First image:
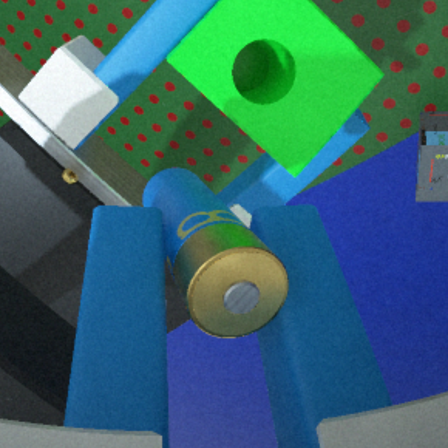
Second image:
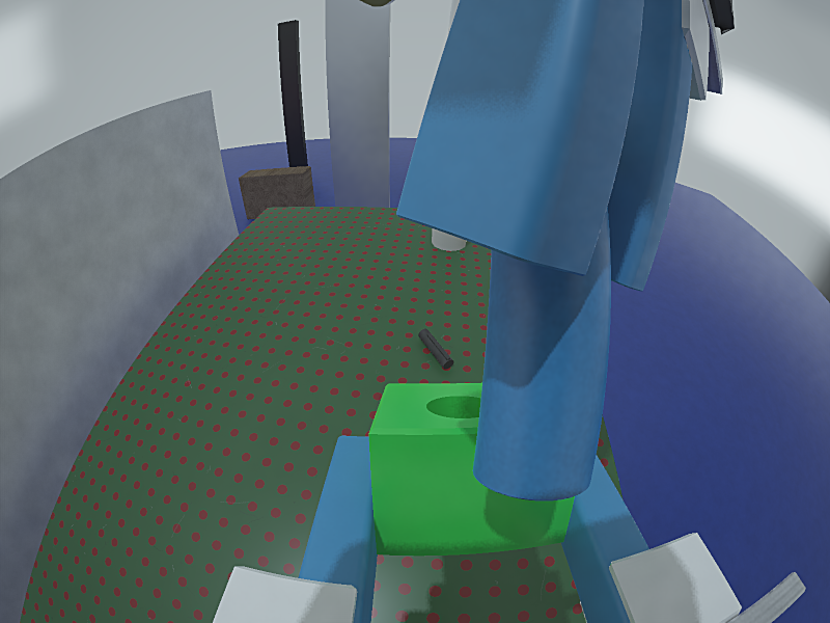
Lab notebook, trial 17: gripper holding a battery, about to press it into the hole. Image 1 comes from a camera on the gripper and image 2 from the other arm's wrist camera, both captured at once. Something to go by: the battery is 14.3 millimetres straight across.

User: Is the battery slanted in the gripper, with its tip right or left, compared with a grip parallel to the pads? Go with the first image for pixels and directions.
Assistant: left

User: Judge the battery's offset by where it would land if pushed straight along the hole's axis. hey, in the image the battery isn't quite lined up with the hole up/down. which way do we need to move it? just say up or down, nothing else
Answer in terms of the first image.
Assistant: up

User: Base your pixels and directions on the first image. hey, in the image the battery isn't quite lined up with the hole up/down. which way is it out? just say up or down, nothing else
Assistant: down

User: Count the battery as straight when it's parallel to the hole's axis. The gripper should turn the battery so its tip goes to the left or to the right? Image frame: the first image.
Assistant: So the tip goes to the right.

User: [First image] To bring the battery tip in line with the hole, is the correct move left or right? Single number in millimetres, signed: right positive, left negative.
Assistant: 20

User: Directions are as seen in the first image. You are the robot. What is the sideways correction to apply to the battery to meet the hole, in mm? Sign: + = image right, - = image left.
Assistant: +20 mm

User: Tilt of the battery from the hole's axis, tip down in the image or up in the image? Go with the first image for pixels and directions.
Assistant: down
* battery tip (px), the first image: (174, 197)
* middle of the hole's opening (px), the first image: (264, 71)
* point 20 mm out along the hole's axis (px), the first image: (286, 78)
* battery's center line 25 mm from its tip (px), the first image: (198, 234)
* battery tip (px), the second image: (531, 477)
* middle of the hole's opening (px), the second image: (461, 406)
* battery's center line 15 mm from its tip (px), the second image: (546, 353)
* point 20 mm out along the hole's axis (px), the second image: (463, 312)
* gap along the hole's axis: 2 mm
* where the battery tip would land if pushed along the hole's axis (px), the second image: (529, 493)
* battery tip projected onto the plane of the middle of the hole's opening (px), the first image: (173, 194)
